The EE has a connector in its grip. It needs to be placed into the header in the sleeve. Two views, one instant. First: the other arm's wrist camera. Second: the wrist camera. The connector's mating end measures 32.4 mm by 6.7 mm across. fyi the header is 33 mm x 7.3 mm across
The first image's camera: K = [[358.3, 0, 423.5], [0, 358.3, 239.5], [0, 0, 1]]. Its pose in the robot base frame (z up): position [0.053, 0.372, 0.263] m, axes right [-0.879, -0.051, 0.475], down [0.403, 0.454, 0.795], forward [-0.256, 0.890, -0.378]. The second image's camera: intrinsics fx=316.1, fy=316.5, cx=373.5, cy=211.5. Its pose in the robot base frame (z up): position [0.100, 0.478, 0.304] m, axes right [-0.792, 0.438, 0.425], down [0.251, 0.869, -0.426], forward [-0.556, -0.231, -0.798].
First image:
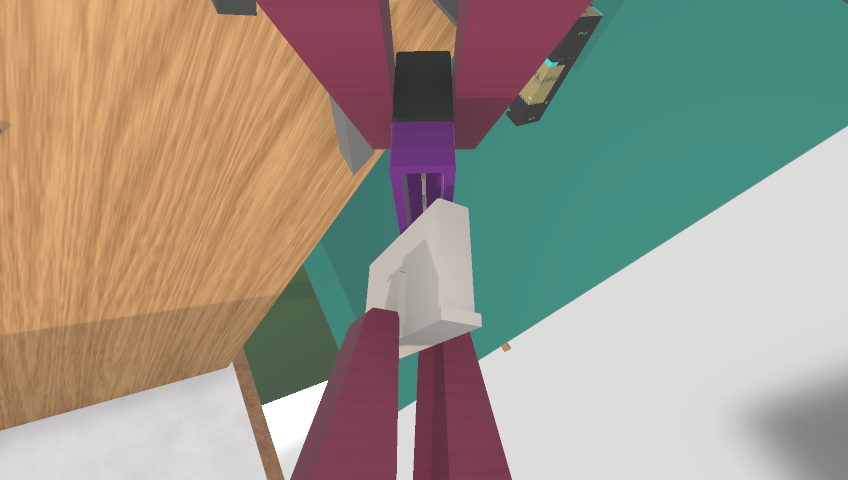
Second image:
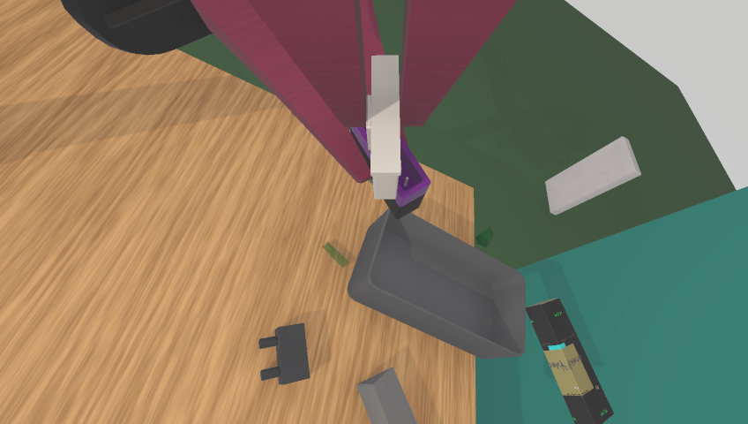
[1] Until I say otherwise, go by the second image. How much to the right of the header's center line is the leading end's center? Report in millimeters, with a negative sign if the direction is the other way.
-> -0.8

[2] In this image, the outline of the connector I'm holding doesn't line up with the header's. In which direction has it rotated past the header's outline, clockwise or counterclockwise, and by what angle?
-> Clockwise, 30°.

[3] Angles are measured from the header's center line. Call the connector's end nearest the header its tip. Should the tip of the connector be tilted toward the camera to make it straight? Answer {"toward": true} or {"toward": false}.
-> {"toward": false}

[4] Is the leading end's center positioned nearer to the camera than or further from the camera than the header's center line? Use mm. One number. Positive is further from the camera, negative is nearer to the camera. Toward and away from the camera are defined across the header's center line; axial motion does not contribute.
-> -3.6
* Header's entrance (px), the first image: (424, 222)
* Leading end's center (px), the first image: (412, 240)
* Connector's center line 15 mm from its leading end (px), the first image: (410, 308)
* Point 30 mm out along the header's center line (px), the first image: (424, 374)
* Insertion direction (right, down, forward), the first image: [0.00, -0.89, 0.45]
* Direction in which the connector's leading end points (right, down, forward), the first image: [0.01, -0.87, 0.49]
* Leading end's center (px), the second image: (384, 151)
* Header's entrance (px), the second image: (387, 145)
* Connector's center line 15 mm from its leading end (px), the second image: (385, 125)
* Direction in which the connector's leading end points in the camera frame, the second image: [0.03, 0.28, 0.96]
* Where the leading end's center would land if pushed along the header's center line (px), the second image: (384, 155)
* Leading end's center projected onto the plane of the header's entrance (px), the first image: (412, 228)

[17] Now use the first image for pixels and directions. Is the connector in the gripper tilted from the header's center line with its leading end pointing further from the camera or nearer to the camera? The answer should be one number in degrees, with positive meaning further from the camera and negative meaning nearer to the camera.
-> +2
